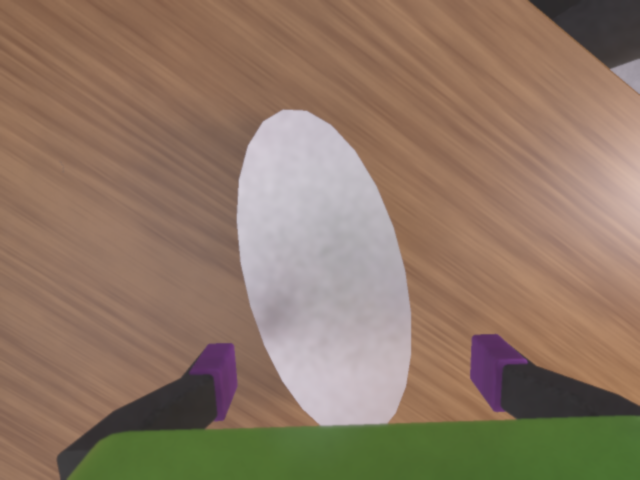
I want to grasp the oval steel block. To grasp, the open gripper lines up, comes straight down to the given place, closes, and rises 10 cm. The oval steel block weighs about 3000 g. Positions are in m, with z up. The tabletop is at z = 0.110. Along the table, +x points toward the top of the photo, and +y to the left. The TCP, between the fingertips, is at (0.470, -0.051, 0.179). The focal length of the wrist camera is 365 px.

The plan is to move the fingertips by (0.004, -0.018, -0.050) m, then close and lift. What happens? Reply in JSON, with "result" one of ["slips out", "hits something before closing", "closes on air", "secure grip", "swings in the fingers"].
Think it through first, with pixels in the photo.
Open fingertips: (291, 309) and (466, 303)
Their height above the table: 0.018 m
Way in: a finger hits the oval steel block at (266, 344).
Answer: {"result": "hits something before closing"}
